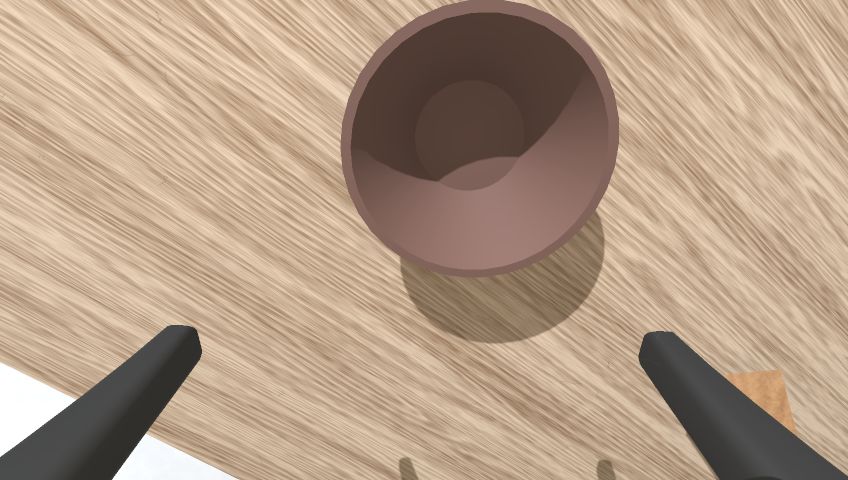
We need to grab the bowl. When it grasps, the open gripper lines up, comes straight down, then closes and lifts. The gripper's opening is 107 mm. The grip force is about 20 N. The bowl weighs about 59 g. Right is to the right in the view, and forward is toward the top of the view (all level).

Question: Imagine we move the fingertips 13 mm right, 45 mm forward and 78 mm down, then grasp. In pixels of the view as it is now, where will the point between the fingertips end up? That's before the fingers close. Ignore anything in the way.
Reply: (458, 107)

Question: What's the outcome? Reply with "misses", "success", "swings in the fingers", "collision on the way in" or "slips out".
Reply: success
